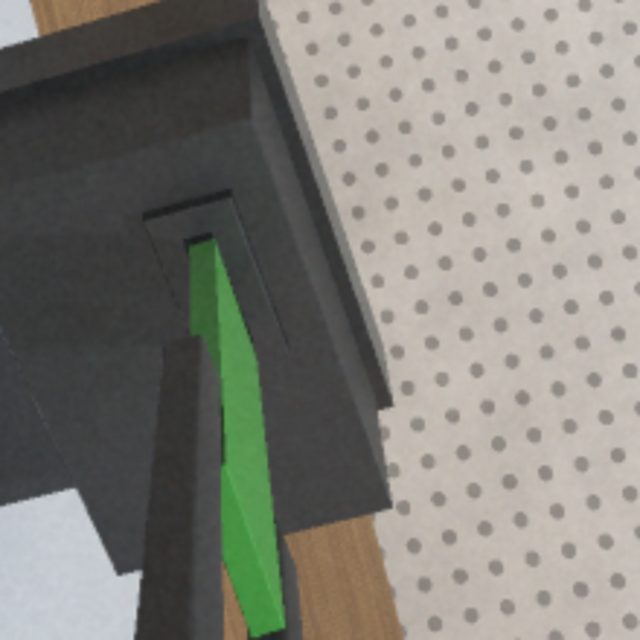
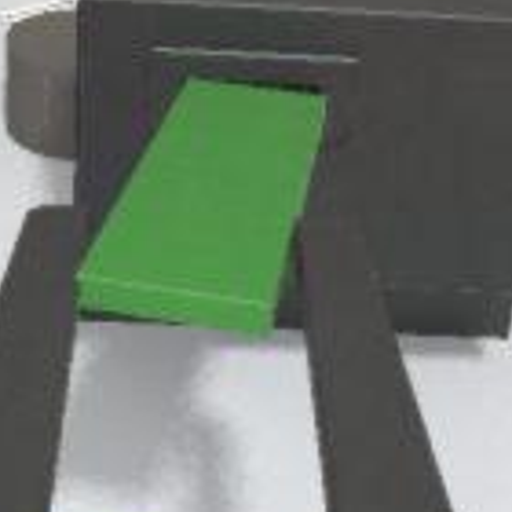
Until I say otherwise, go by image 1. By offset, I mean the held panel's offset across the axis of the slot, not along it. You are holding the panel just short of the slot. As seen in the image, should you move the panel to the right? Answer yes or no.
No

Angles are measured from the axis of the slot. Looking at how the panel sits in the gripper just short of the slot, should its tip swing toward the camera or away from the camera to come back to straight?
Its tip should swing 12° toward the camera.

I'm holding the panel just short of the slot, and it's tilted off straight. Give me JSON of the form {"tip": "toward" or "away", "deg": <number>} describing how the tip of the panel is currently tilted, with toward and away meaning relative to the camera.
{"tip": "away", "deg": 12}
